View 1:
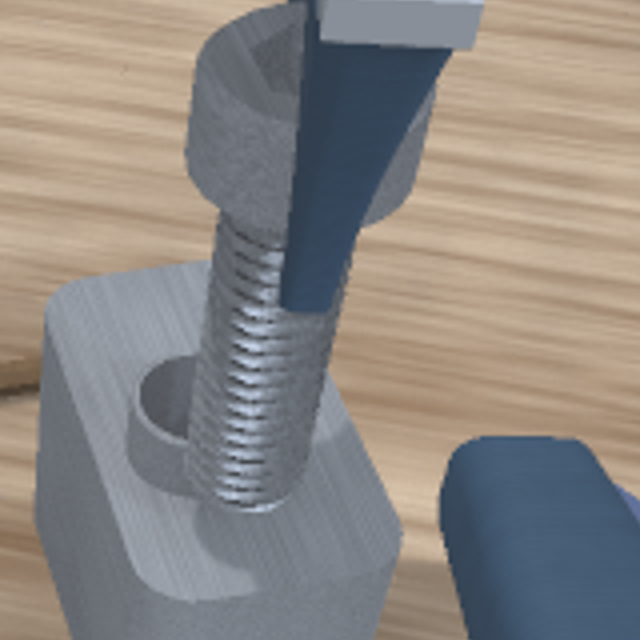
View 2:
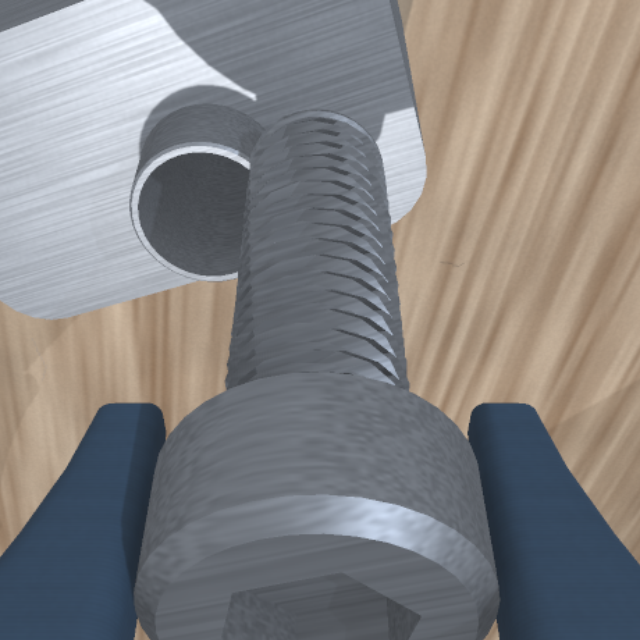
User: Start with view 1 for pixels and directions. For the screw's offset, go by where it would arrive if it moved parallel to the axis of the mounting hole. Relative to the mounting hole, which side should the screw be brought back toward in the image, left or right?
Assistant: Left

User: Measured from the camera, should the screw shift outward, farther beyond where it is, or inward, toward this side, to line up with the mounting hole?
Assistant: Outward

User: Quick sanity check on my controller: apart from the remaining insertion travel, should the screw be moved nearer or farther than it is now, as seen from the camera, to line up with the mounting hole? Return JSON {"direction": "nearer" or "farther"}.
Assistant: {"direction": "farther"}

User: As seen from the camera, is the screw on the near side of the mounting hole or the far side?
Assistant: near
